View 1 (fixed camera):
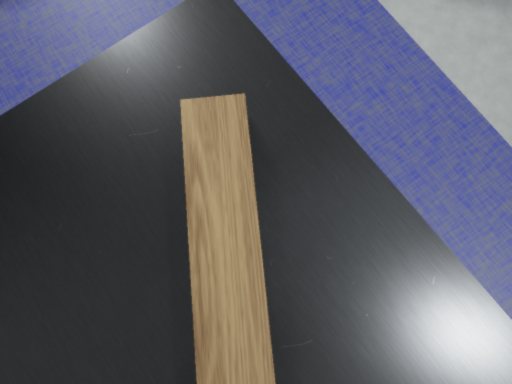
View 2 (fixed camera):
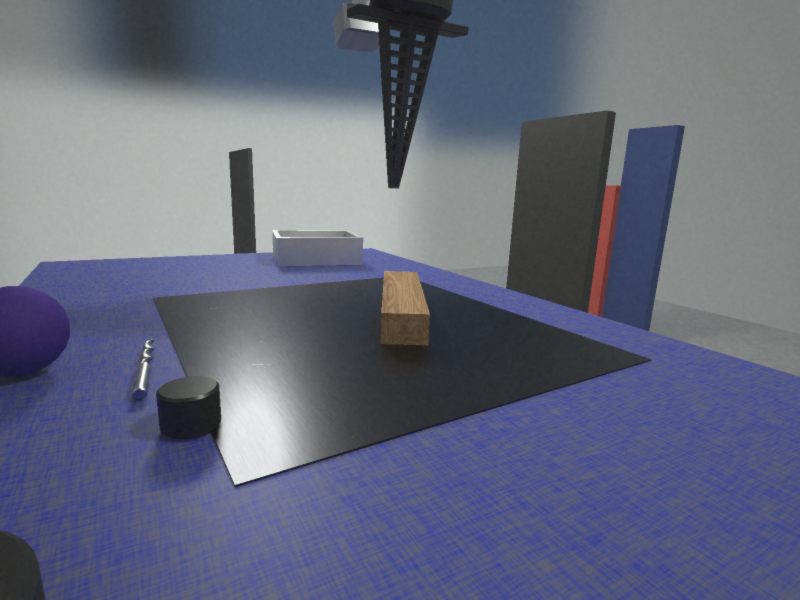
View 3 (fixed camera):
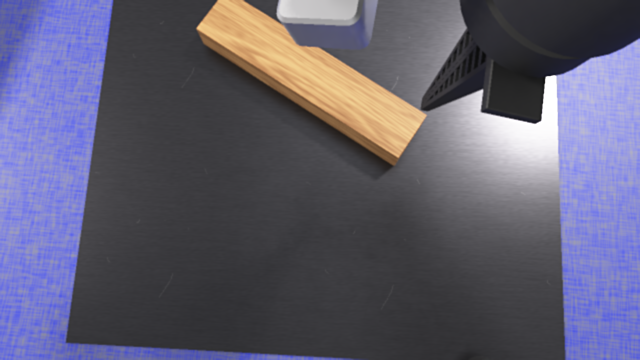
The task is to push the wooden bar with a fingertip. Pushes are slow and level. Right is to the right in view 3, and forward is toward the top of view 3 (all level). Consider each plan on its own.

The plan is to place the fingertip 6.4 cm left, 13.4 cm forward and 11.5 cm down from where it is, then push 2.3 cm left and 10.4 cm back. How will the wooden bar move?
It slides, and turns counterclockwise by about 20° (seen from above).

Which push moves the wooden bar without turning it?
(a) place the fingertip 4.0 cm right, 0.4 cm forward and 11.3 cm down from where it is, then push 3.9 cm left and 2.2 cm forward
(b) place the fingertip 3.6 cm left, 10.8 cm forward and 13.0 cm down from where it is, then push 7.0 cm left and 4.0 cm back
(a)

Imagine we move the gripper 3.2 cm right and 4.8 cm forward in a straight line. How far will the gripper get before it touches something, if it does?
All the way

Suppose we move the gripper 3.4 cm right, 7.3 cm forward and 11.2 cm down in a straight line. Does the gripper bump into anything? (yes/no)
no

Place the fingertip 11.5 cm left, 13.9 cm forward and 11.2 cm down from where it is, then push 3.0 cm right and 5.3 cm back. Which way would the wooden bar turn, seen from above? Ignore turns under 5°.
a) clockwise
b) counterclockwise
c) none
b

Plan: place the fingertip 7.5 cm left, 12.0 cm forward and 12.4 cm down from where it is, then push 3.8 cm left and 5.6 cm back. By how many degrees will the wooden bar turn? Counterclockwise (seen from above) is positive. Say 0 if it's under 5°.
28

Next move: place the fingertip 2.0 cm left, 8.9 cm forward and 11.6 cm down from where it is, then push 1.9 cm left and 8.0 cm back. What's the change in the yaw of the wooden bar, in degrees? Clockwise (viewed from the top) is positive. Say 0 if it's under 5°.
26

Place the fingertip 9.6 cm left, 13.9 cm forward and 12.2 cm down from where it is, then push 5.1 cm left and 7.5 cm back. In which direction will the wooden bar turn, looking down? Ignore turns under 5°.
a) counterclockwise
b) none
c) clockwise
a

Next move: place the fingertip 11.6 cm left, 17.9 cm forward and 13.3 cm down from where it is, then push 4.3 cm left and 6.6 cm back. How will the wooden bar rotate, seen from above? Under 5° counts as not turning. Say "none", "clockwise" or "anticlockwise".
anticlockwise
